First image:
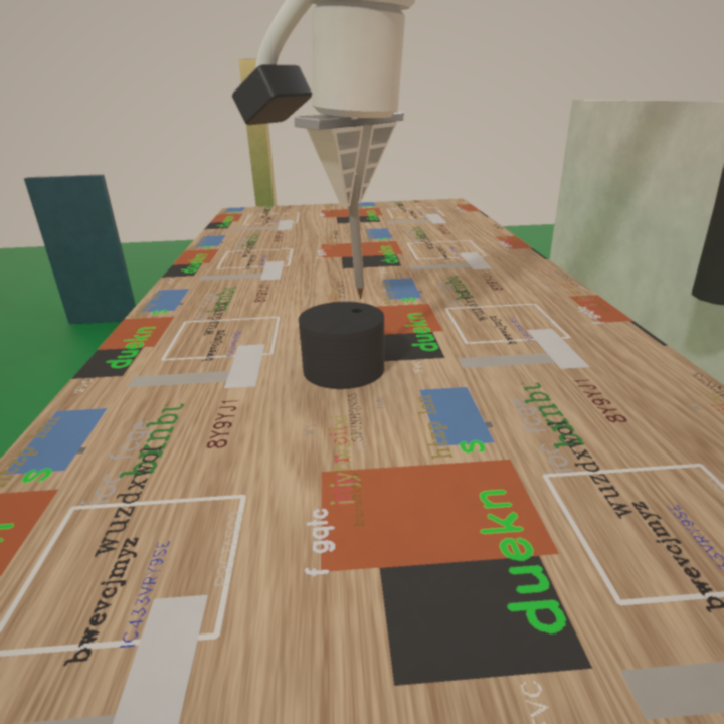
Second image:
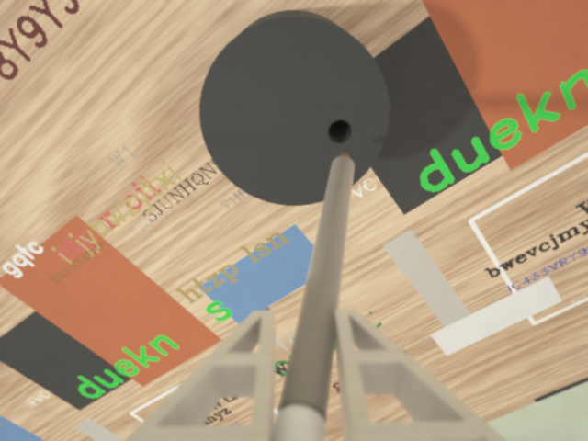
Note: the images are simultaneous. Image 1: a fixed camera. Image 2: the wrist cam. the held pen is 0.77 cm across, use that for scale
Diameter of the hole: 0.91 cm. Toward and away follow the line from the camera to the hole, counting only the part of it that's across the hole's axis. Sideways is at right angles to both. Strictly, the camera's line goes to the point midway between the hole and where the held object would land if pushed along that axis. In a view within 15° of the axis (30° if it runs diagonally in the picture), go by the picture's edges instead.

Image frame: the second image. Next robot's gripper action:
Tilt the held pen's back end 11° to the right, pivoting on its leading end. Move the held pen 4 mm nearer to the camera. Then push it straight in.
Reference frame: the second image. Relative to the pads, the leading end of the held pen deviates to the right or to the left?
right
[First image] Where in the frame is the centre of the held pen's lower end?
[360, 299]
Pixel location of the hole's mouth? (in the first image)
[356, 310]
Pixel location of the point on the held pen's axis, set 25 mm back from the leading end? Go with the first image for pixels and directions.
[358, 272]
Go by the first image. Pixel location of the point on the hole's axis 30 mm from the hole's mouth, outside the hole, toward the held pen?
[355, 276]
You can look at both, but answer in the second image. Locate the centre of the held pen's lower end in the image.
[345, 151]
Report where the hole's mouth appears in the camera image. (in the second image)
[340, 132]
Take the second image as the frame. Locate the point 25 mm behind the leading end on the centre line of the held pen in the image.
[340, 183]
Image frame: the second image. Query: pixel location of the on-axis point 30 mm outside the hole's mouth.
[350, 160]
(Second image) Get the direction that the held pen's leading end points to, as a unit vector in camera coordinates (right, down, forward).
[0.17, -0.54, 0.82]
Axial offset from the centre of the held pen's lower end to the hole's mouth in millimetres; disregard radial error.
10 mm
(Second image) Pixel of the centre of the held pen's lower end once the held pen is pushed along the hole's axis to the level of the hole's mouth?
[342, 141]
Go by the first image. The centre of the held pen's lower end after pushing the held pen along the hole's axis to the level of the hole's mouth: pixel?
[361, 310]
